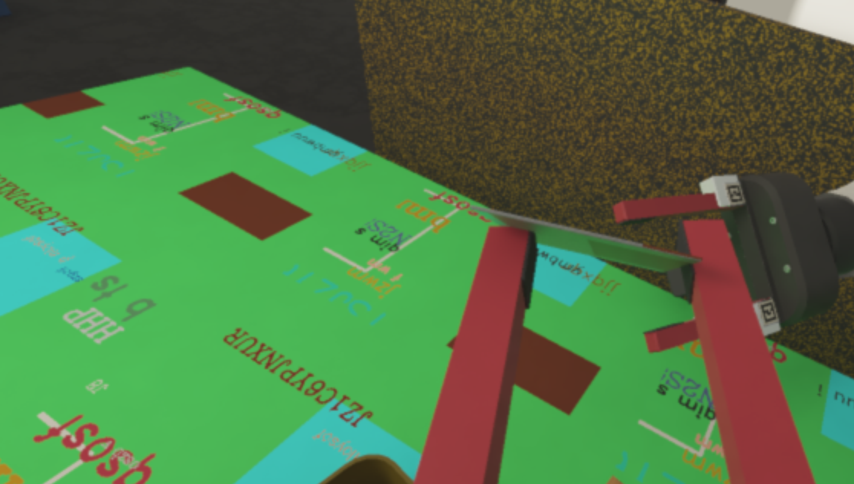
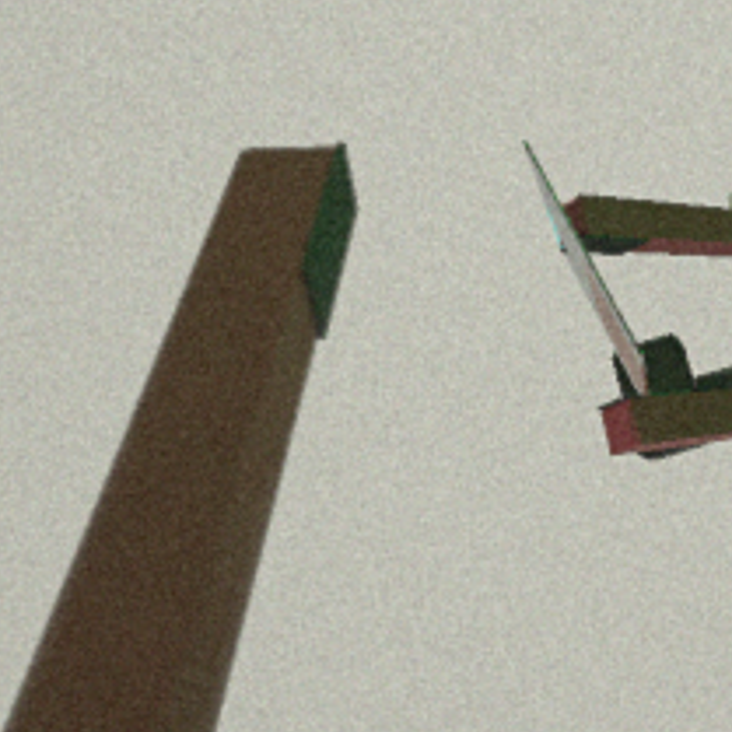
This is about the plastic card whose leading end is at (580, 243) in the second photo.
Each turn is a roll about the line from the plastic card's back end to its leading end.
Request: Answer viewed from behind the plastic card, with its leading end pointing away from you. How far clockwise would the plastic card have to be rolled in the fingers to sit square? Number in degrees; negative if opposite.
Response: -15
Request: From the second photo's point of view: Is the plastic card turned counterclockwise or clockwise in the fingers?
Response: Counterclockwise
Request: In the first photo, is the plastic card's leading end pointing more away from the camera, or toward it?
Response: Away
